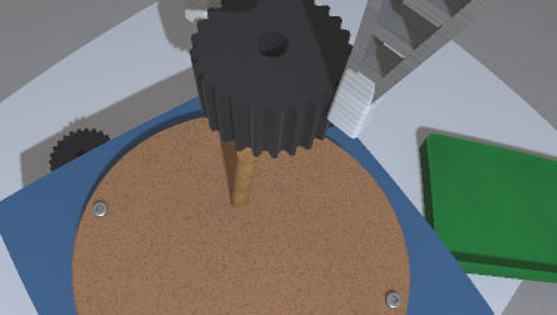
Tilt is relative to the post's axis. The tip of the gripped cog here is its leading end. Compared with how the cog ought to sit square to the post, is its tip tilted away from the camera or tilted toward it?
Away from the camera
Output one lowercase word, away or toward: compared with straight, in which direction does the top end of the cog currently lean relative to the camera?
toward
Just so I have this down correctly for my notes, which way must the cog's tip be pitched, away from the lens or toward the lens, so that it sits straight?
Toward
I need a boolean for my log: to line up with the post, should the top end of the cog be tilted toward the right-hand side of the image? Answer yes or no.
yes
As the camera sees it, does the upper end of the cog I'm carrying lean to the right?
No
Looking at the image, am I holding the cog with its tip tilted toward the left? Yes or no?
No
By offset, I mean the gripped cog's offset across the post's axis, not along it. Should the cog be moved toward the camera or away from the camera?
away from the camera
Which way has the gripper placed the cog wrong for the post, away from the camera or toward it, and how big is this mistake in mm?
Toward the camera, 3.5 mm.
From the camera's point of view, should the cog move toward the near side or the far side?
Toward the far side.
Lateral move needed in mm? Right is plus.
-3.8 mm
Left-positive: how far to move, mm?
3.8 mm
